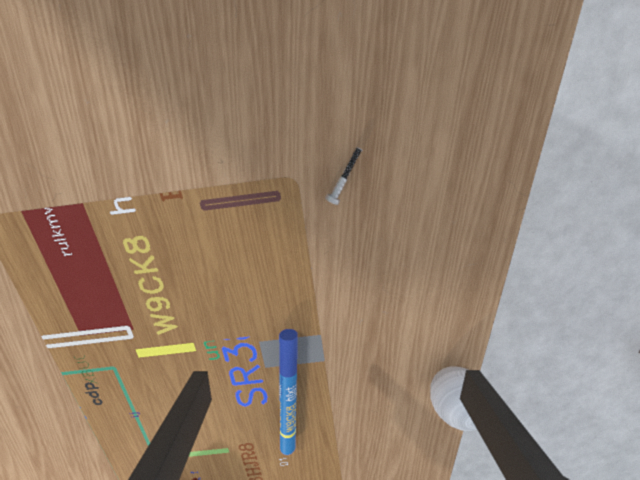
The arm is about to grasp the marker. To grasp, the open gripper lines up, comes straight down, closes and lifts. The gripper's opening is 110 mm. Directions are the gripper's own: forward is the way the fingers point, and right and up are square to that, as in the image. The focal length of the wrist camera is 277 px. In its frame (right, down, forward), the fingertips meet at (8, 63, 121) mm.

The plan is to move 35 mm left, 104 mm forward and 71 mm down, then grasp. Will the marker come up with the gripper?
No

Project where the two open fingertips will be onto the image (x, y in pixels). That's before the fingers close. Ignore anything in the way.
(222, 351) and (349, 351)

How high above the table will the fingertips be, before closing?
15 mm

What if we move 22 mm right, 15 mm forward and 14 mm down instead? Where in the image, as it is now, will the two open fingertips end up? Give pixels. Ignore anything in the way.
(267, 383) and (485, 382)

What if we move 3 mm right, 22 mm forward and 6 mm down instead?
(233, 359) and (445, 358)

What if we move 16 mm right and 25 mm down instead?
(250, 427) and (486, 426)

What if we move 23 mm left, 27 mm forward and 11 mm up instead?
(180, 325) and (394, 325)

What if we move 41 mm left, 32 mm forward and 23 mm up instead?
(147, 300) and (361, 300)

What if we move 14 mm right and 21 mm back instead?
(227, 433) and (527, 430)
